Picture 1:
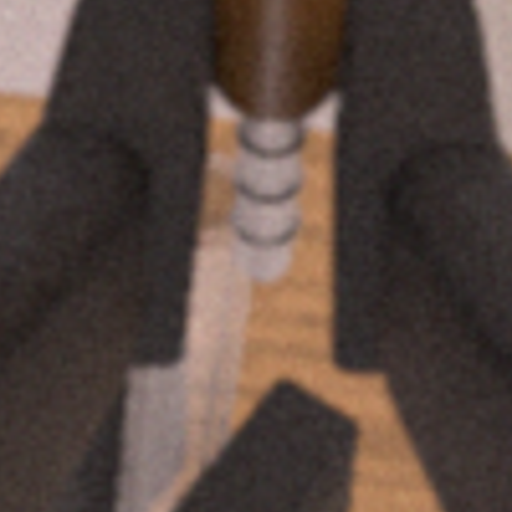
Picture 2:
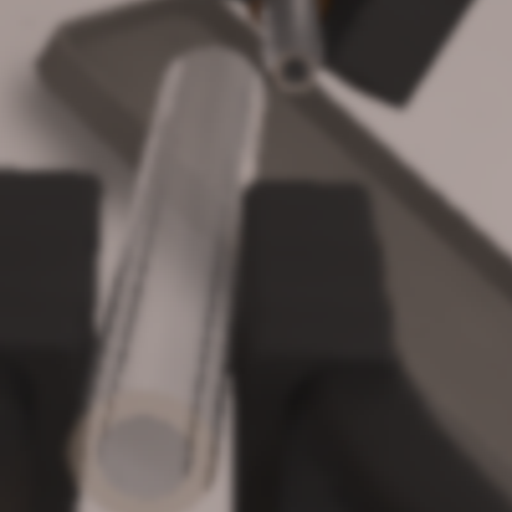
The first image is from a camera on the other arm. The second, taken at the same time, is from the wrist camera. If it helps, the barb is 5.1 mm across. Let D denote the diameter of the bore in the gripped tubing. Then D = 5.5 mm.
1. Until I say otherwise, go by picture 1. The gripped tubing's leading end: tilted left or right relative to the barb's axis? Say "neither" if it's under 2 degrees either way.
Right
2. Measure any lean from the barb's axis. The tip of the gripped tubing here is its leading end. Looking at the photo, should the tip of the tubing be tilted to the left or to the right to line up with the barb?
To the left.
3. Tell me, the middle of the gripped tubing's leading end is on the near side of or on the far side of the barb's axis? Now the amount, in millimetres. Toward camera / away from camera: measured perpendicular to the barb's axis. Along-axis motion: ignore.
5.6 mm to the far side
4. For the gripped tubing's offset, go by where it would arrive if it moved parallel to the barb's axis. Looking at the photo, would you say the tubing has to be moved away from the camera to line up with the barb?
No
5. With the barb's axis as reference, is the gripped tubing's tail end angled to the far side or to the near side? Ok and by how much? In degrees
2 degrees to the far side
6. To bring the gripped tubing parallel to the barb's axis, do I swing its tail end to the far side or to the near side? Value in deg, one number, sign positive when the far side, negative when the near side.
-2
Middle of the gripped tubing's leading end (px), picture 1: [206, 198]
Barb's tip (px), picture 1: [263, 258]
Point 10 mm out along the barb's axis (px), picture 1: [258, 342]
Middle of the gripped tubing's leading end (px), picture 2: [213, 93]
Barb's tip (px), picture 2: [295, 71]
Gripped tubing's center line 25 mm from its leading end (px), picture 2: [187, 227]
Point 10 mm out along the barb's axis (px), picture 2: [299, 118]
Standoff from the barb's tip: 0.4 mm
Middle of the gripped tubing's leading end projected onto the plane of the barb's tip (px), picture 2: [213, 91]
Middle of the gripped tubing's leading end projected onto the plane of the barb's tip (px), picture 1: [206, 194]
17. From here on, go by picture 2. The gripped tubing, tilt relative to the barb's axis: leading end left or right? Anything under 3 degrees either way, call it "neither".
Right
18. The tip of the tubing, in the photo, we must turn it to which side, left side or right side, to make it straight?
left
